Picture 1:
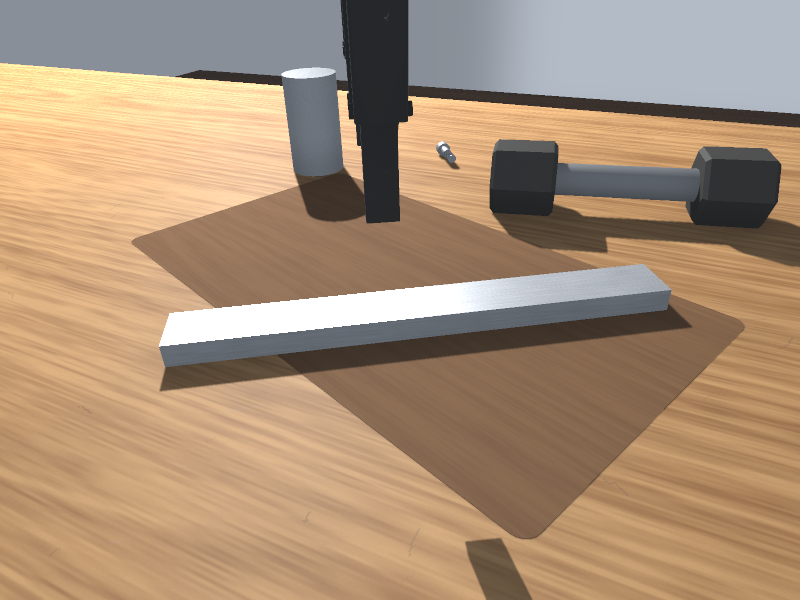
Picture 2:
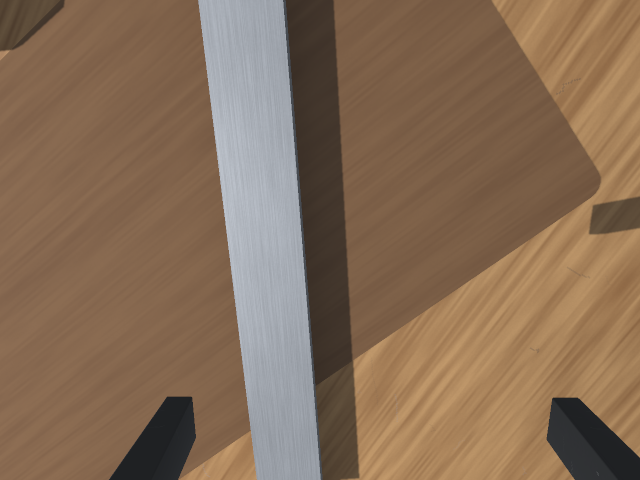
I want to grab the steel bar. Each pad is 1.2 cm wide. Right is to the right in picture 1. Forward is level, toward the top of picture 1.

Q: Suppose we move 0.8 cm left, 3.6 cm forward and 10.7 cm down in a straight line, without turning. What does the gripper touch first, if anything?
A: The table
